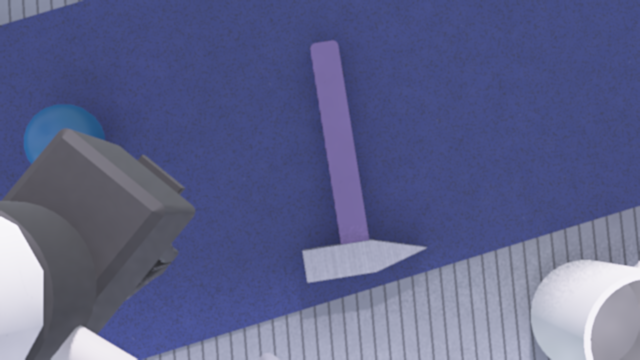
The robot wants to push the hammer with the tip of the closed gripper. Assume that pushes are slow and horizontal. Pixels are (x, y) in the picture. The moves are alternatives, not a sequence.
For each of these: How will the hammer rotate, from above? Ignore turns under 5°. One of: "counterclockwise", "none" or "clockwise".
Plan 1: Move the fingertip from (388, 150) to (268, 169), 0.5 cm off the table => counterclockwise
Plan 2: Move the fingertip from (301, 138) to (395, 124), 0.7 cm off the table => clockwise
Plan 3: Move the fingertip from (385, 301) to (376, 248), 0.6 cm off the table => counterclockwise
